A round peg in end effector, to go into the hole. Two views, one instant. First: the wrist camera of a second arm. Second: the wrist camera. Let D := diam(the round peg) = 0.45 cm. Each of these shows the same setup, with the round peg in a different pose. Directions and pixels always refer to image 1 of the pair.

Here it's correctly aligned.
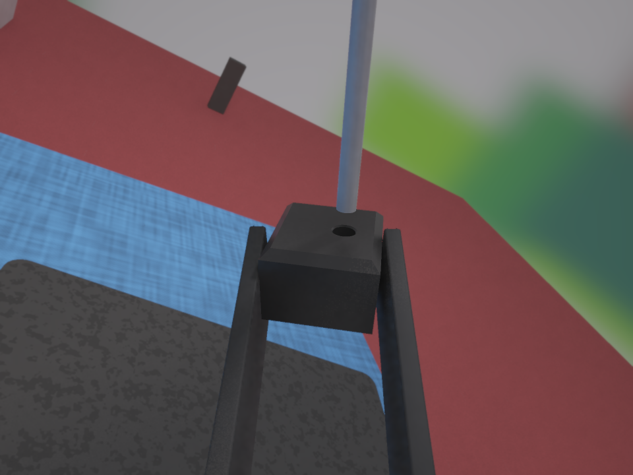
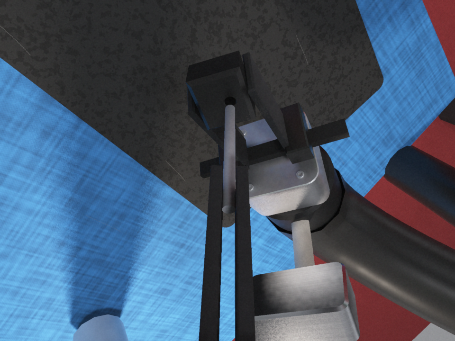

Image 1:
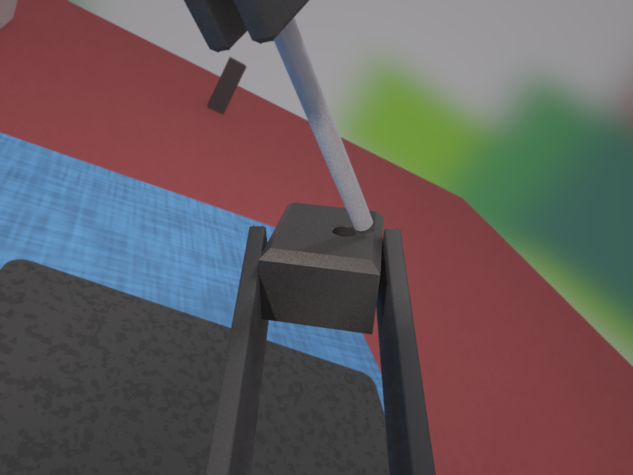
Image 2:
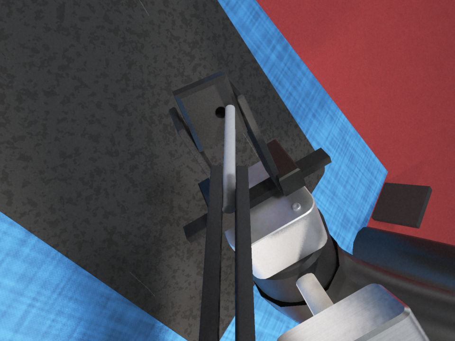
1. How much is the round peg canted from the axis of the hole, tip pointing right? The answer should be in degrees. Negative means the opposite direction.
21.3
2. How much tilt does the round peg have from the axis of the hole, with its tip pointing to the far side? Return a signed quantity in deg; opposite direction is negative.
19.1
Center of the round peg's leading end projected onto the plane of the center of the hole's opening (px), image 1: [362, 231]
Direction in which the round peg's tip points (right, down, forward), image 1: [0.35, 0.68, 0.65]
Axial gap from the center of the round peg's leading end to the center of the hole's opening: 2.0 mm
